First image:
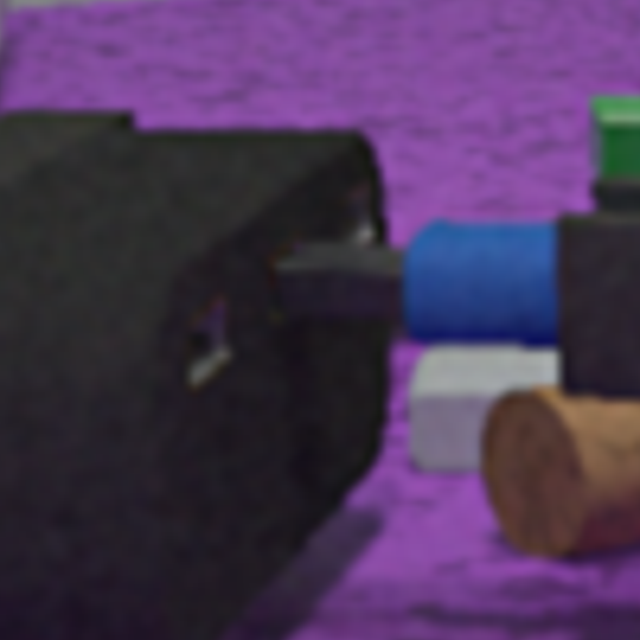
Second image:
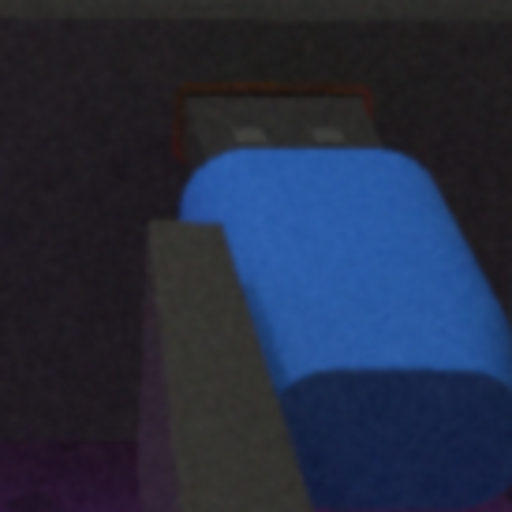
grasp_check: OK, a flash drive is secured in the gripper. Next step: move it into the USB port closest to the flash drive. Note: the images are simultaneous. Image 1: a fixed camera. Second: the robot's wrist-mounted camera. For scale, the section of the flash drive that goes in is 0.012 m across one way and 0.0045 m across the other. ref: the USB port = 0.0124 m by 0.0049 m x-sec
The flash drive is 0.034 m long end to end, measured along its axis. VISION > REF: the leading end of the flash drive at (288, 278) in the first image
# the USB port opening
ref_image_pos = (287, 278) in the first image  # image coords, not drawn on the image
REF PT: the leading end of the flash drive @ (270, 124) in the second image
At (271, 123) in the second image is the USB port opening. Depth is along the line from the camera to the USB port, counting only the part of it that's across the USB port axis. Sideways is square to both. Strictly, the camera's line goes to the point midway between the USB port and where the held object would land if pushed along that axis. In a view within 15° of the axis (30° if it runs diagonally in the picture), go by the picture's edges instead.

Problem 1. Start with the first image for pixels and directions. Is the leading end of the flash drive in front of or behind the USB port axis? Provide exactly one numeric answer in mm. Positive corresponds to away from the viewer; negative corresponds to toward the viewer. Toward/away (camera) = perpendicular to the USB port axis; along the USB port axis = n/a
0
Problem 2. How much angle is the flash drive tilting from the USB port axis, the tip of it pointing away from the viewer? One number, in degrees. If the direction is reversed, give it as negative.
0
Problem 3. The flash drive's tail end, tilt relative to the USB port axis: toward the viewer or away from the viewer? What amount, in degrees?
0°
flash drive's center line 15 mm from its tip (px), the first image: (453, 282)
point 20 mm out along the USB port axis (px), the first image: (507, 283)
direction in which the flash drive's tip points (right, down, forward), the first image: [-0.93, 0.02, 0.36]
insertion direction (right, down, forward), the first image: [-0.93, 0.02, 0.36]
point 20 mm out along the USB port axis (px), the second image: (336, 286)
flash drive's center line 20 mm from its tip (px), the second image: (335, 289)
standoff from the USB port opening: 0 mm
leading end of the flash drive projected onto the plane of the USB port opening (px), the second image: (270, 123)
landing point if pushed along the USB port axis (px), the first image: (287, 278)
